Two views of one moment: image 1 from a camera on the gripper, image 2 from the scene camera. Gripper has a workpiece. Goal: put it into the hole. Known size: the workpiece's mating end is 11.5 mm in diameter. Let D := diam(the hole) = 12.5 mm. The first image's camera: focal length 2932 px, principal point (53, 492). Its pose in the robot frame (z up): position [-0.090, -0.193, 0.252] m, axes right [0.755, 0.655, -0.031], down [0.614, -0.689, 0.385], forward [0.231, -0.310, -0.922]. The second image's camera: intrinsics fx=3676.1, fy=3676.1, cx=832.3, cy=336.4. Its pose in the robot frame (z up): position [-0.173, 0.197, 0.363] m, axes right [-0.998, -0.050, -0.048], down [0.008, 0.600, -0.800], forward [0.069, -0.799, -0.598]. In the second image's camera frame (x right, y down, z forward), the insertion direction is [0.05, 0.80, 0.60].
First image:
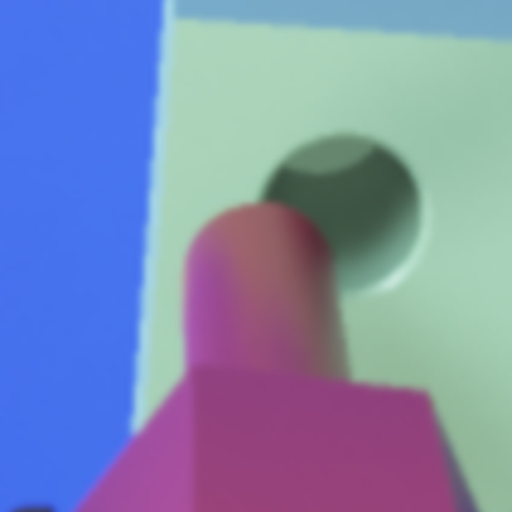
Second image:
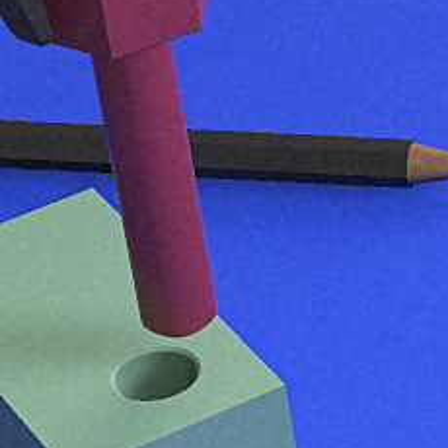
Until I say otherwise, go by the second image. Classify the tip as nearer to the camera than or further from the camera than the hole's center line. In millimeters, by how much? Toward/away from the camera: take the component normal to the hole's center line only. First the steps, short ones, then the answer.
The second image: tip at (180, 320), hole at (155, 373)
The first image: tip at (257, 269), hole at (342, 218)
Let g be the gap along the axis, d the offset away from the second image's camera, and s the offset to the right in the second image
s ≈ 5.1 mm
In the second image it looks 7.0 mm out along the axis: 0.81 g + 0.59 d = 7.0
In the first image it looks -7.0 mm across the axis (right is positive): -0.59 d - 0.8 s = -7.0
Solving: g = 5.0 mm, d = 4.9 mm
Answer: Further, 4.9 mm
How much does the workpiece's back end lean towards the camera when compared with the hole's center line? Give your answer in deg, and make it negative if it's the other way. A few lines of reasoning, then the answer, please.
If it were straight, the workpiece would be seen about 55° from end-on
It's seen about 55° from end-on
Its back end leans 55 - 55 = 0°
Answer: 0
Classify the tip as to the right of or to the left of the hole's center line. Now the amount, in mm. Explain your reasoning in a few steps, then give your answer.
Tip at (180, 320), hole at (155, 373)
Gap along the axis ≈ 5.1 mm
Pushed straight in, it lands at (185, 348)
Its miss has a component of 34.5 px to the right
Scale that way ≈ 6.76 px/mm
Offset = 34.5 / 6.76 = 5.1 mm
Answer: Right, 5.1 mm
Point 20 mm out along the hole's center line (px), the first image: (359, 303)
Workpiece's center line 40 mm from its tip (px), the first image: (274, 468)
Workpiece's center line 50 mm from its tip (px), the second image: (128, 37)
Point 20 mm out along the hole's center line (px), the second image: (134, 264)
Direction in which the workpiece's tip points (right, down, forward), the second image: [0.04, 0.80, 0.59]
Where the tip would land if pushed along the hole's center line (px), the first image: (255, 248)
